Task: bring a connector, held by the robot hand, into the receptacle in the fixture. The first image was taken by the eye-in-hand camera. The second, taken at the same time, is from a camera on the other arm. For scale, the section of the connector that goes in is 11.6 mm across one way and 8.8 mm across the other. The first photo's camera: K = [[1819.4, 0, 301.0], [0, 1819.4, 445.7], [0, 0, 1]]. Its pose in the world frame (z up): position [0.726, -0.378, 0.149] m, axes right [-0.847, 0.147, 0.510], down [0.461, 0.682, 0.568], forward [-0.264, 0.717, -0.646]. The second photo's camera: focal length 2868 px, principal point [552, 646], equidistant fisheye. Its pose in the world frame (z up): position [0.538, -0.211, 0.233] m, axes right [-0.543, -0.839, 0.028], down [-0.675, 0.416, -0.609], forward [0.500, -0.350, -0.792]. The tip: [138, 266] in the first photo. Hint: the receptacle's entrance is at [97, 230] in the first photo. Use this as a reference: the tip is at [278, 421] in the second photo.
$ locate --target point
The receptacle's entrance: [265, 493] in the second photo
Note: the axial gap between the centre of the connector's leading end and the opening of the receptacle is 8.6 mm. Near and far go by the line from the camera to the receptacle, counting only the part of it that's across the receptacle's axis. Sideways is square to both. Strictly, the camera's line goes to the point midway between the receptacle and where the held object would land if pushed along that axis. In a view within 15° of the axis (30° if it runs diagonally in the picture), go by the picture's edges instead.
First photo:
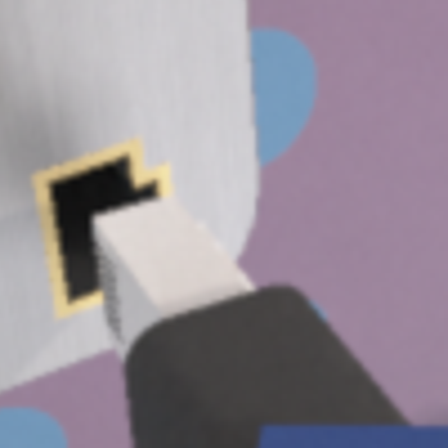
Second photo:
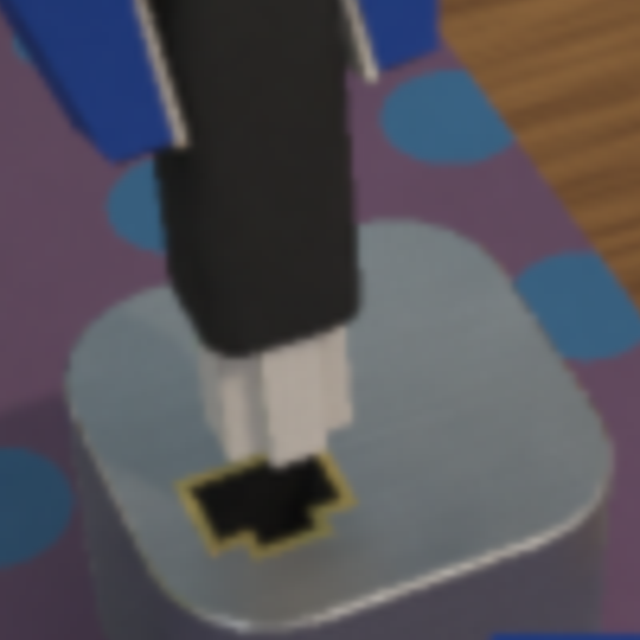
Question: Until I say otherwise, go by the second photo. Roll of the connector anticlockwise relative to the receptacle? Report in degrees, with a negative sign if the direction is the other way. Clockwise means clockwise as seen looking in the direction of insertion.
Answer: -1
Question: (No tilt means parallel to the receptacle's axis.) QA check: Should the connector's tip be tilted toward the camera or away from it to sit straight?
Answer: The tip should be tilted 4° away from the camera.
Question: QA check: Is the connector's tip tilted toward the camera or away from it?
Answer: The tip is tilted 4° toward the camera.
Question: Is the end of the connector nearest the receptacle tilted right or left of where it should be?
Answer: right
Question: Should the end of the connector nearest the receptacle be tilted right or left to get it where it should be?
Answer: left
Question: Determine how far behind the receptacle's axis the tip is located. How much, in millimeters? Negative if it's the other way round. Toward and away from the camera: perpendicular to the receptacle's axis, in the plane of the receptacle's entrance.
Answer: 1
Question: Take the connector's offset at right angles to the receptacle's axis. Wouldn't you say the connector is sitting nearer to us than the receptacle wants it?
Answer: No
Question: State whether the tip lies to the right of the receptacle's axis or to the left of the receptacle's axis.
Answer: Right
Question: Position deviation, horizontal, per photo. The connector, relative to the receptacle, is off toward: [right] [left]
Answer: Right
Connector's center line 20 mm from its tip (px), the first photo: [247, 416]
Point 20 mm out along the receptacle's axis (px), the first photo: [215, 361]
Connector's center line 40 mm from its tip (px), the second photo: [241, 62]
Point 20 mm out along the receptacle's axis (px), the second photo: [254, 342]
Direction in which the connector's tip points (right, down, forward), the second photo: [0.01, 0.66, 0.75]
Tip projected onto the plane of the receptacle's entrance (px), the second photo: [282, 484]
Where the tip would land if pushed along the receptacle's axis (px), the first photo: [90, 212]
